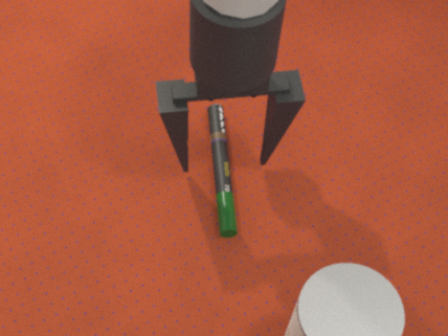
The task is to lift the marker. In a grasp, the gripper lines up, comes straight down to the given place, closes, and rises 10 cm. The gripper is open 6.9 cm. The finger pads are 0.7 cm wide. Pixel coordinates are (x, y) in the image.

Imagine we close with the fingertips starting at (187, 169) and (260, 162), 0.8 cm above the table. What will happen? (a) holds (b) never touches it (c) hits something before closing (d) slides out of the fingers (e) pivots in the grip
a
